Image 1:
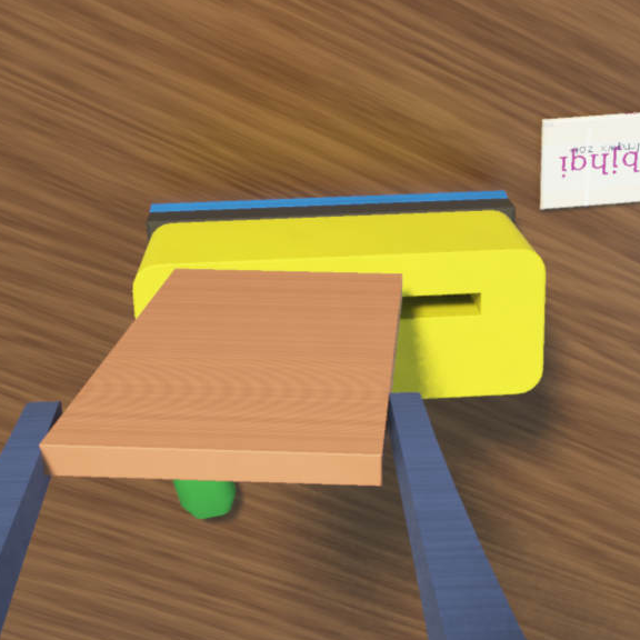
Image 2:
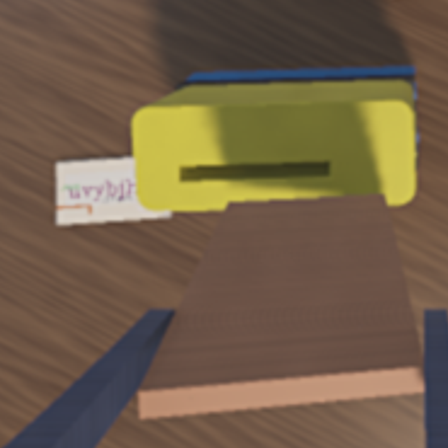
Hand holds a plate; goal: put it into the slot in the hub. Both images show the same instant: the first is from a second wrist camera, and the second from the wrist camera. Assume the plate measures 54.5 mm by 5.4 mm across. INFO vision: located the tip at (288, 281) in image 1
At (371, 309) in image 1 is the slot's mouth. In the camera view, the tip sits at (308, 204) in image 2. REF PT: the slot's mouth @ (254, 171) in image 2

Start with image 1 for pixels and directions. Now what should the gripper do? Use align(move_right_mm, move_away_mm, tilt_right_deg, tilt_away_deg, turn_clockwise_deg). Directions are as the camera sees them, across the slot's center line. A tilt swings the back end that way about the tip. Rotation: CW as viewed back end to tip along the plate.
align(18.9, 12.4, 8, 1, -2)
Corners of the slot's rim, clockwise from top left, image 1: (259, 303), (481, 293), (480, 315), (261, 325)
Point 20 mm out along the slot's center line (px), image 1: (378, 336)
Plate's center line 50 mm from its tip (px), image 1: (256, 355)
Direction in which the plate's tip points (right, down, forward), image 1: [0.05, -0.32, 0.95]
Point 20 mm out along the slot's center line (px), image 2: (238, 191)
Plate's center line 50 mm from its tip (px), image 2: (300, 271)
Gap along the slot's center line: 6.6 mm
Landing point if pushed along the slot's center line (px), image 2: (311, 197)
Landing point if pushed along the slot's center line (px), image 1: (288, 273)
